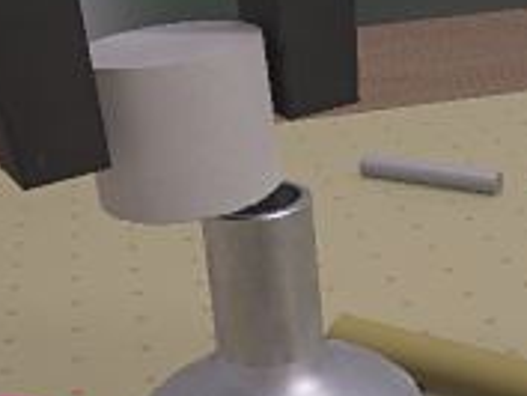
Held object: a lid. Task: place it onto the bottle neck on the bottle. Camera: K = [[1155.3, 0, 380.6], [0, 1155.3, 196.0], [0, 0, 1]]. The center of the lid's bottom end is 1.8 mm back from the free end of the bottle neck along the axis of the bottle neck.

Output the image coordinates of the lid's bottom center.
(192, 190)
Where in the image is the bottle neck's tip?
(255, 197)
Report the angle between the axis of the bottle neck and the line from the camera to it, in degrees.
70
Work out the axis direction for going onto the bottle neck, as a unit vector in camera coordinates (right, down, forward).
[0.06, 0.93, 0.35]
